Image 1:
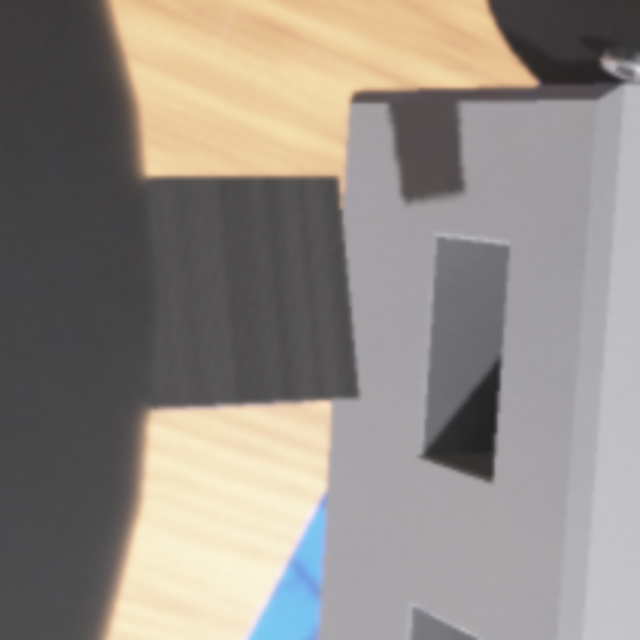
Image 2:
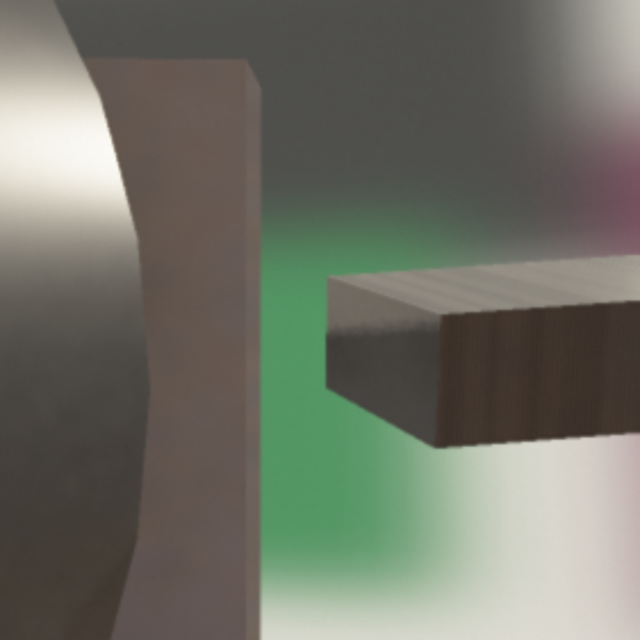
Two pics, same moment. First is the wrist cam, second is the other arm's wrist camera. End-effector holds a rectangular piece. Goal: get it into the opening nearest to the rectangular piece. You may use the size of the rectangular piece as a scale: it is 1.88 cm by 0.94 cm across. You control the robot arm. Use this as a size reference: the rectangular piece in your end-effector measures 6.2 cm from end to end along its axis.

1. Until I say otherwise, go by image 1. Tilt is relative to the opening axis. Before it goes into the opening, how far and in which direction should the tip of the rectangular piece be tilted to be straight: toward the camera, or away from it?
4° toward the camera

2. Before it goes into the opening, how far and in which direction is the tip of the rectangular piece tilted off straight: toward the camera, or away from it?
4° away from the camera

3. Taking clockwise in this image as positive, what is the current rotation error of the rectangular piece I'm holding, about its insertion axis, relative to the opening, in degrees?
-13°

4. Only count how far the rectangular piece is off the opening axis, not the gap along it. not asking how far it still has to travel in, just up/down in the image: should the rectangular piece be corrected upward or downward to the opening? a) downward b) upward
a

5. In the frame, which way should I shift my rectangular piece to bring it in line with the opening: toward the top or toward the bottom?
bottom

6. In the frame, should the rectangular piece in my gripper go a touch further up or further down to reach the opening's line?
down

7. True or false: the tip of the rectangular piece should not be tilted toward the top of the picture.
True
